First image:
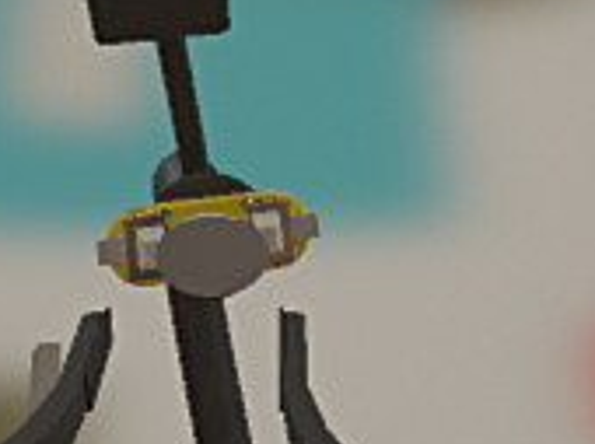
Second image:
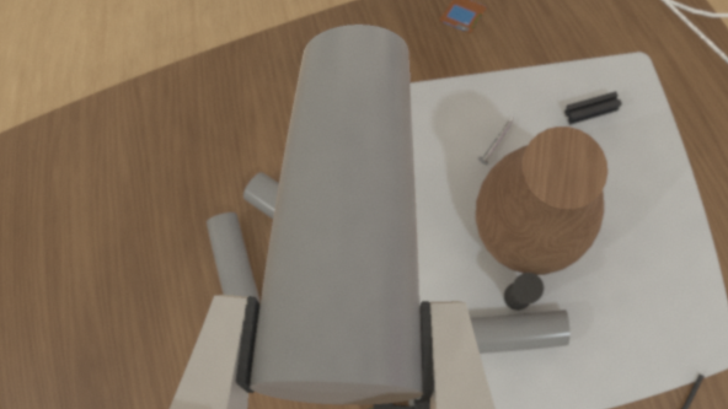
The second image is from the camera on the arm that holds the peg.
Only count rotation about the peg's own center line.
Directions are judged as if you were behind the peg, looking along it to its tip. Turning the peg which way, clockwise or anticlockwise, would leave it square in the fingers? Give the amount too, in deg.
6° clockwise
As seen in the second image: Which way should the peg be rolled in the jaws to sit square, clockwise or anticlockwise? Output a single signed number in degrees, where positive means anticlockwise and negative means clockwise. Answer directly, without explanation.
-6
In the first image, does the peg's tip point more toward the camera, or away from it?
toward
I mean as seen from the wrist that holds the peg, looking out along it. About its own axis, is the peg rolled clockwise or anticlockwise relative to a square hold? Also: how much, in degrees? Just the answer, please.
6° anticlockwise
